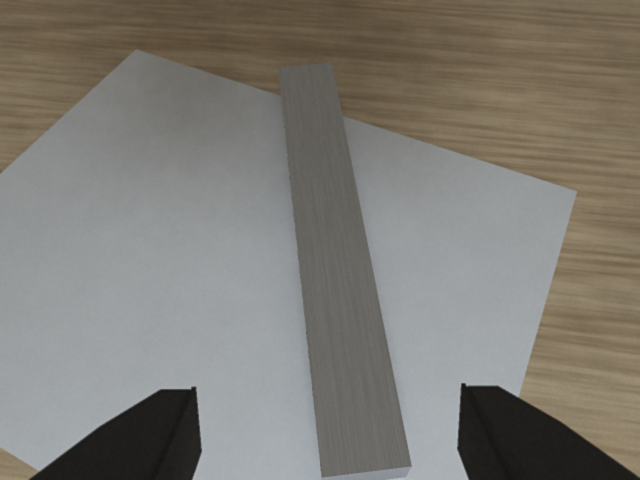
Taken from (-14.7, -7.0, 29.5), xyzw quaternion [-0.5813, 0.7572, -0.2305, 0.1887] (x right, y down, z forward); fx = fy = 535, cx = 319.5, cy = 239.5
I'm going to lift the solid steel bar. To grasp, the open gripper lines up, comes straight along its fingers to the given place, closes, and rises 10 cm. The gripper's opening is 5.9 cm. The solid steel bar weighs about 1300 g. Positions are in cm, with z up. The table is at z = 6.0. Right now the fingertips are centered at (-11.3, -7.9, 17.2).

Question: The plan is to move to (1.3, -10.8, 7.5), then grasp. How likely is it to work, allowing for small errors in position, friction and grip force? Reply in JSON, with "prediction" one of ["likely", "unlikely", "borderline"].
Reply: {"prediction": "borderline"}
